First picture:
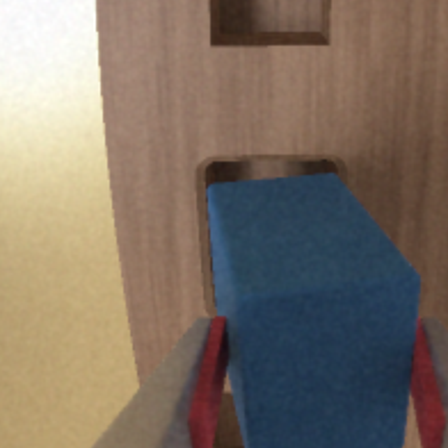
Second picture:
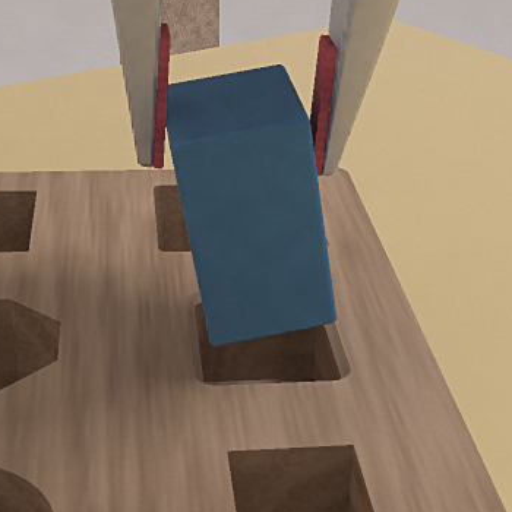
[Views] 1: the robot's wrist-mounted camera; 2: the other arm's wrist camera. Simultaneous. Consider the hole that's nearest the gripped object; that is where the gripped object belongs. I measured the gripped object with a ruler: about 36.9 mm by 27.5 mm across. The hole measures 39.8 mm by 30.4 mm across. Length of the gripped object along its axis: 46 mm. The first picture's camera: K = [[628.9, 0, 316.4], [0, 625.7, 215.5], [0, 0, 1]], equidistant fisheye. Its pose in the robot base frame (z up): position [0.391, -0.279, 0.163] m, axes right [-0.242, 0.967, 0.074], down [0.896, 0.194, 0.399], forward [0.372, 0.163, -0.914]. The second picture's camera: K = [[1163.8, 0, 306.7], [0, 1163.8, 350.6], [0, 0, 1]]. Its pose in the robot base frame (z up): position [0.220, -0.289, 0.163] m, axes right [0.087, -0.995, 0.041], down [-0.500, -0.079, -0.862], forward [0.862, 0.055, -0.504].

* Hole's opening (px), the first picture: [272, 243]
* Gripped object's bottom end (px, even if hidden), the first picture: [275, 256]
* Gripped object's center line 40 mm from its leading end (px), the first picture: [321, 364]
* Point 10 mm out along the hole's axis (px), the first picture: [273, 263]
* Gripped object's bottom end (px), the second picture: [264, 295]
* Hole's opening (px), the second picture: [264, 333]
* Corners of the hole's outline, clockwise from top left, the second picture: [193, 295], [316, 291], [343, 375], [204, 381]
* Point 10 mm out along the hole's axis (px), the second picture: [265, 294]
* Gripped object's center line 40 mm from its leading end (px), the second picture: [235, 128]
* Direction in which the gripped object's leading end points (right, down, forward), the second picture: [0.13, 0.84, 0.52]
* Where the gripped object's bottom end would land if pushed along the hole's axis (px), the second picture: [263, 337]
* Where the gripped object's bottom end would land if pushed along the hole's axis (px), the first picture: [274, 235]
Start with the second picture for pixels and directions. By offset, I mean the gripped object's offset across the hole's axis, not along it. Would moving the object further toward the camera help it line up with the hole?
No
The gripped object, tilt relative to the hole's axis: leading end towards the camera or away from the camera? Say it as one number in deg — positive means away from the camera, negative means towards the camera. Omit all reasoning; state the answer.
1
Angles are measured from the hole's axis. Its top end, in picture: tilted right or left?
left
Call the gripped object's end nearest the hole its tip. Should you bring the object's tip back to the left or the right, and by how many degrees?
The left, 10°
